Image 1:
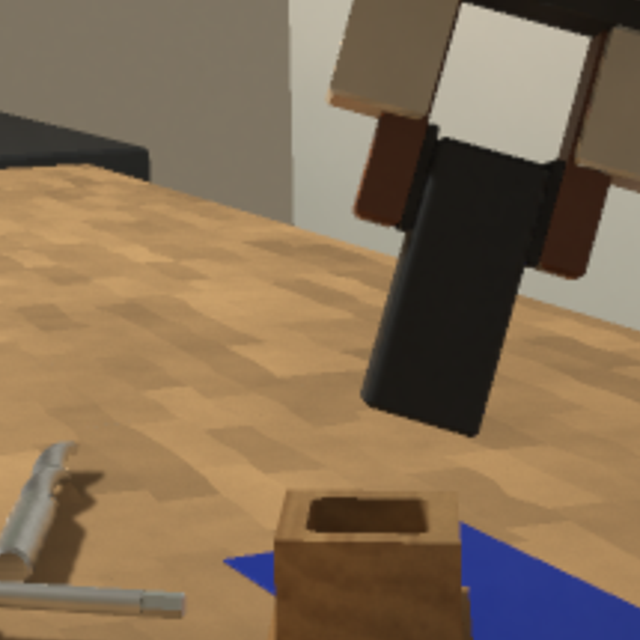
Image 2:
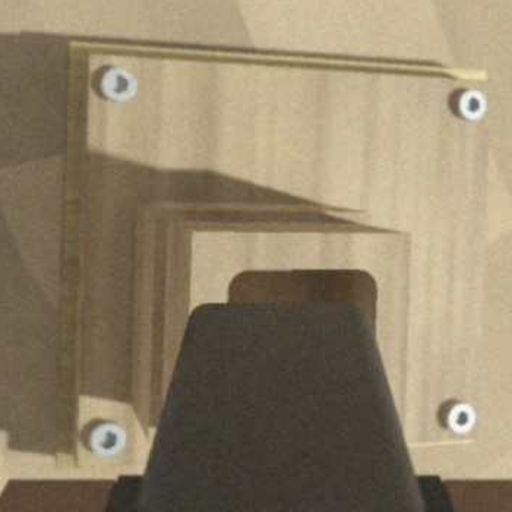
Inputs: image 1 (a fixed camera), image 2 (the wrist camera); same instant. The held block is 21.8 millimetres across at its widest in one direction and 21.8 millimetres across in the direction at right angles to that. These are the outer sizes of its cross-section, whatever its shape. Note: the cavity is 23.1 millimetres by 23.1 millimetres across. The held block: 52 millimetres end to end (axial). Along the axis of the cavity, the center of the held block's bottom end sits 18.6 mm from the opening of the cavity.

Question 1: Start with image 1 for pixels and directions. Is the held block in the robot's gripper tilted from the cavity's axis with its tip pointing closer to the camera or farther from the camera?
closer

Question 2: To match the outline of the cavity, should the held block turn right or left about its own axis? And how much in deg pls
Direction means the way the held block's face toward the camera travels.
3 deg left

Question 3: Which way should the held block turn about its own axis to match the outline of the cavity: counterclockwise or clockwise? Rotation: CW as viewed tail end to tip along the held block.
clockwise

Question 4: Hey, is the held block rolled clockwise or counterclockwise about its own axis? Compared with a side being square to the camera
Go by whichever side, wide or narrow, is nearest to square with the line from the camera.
counterclockwise

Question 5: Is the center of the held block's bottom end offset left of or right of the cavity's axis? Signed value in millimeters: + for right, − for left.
9

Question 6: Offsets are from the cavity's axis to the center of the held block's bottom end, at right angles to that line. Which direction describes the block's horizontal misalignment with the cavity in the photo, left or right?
Right

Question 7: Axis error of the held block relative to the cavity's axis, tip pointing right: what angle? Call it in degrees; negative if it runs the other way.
-17

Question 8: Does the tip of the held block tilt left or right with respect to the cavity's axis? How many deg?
17 deg left
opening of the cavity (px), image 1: (368, 515)
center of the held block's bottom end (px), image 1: (416, 418)
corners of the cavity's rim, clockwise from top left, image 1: (311, 497), (429, 498), (430, 534), (304, 532)
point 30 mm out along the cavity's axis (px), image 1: (365, 359)
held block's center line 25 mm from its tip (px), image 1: (451, 291)
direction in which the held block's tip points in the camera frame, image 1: [-0.28, 0.96, -0.07]
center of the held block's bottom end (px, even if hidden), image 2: (279, 385)
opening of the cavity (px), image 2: (302, 348)
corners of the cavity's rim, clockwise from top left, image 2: (228, 269), (378, 269), (372, 422), (222, 431)
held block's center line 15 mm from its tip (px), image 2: (279, 446)
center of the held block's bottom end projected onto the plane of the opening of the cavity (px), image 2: (240, 352)
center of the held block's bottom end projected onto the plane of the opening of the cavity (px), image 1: (418, 515)
